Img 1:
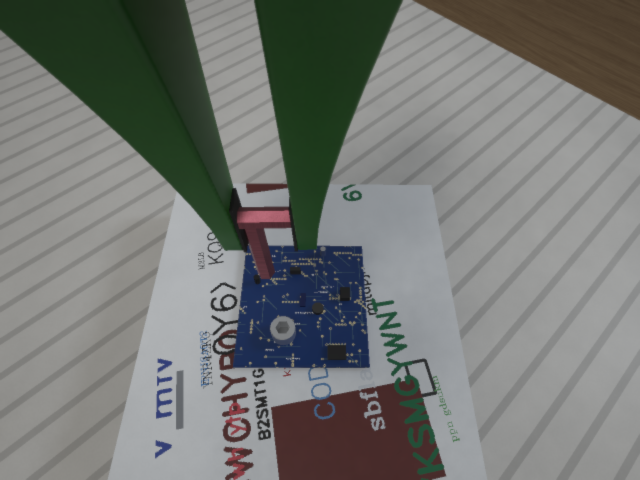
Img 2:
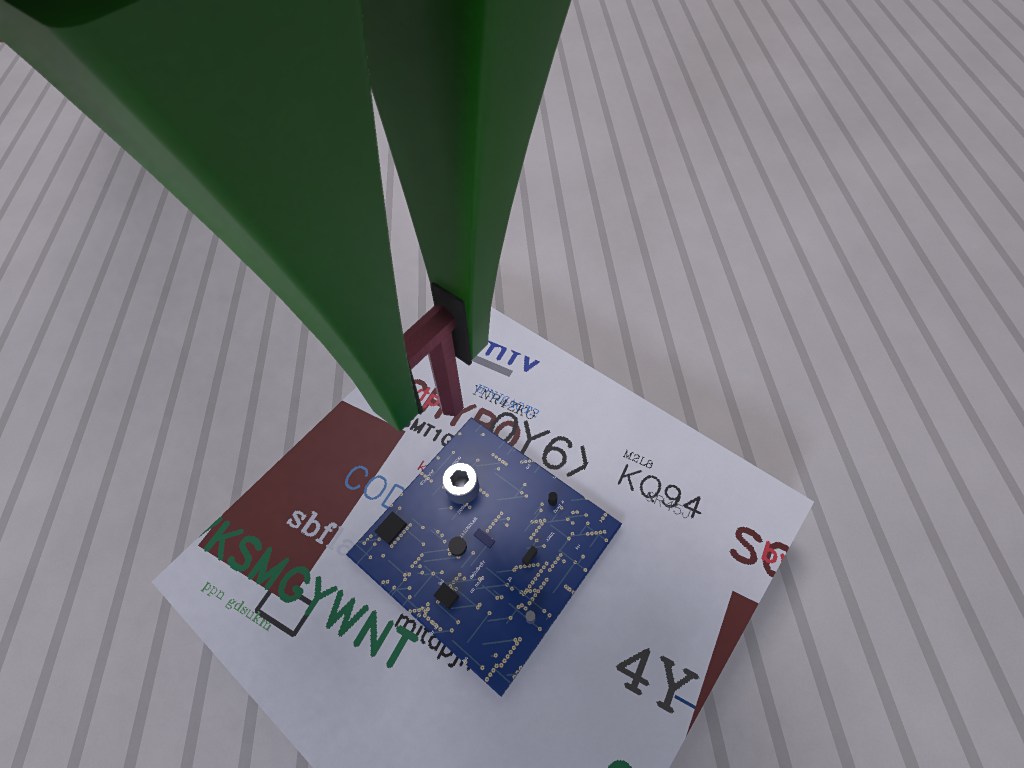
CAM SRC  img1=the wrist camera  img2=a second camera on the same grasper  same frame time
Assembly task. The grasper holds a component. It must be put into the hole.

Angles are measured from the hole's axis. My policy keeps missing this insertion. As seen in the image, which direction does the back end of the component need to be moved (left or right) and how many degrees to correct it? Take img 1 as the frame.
Right, 2 degrees

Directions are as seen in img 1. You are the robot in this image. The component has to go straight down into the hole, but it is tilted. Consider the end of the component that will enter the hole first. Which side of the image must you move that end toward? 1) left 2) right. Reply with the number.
1

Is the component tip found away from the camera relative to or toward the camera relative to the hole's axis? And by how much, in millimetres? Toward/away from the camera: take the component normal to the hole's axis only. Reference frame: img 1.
away, 4.2 mm

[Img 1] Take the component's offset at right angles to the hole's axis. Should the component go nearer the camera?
Yes

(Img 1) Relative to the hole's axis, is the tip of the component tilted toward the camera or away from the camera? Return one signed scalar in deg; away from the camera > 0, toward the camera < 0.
-1

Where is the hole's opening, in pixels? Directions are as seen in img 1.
(282, 327)

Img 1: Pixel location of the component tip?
(266, 272)

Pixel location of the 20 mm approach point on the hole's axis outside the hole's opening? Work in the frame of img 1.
(279, 313)

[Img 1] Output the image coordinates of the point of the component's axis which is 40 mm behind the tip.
(248, 211)

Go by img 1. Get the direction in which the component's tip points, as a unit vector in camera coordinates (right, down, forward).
[0.02, 0.53, 0.85]

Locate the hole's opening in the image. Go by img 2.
(459, 478)

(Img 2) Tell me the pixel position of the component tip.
(451, 407)

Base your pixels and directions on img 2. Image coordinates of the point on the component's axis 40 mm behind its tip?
(433, 316)

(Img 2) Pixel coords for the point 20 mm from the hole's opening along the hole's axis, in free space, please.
(452, 456)

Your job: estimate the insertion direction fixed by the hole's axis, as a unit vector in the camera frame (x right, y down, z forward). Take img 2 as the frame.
[0.05, 0.52, 0.86]

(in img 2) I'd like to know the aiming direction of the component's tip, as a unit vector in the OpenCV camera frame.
[0.02, 0.53, 0.85]

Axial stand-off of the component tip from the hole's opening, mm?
53.9 mm

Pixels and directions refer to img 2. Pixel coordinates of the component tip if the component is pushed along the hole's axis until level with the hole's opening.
(472, 478)

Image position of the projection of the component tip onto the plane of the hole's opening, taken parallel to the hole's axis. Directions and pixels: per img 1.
(277, 320)

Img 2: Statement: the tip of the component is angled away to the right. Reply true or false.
false

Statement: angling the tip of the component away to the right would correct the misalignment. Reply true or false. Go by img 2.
true
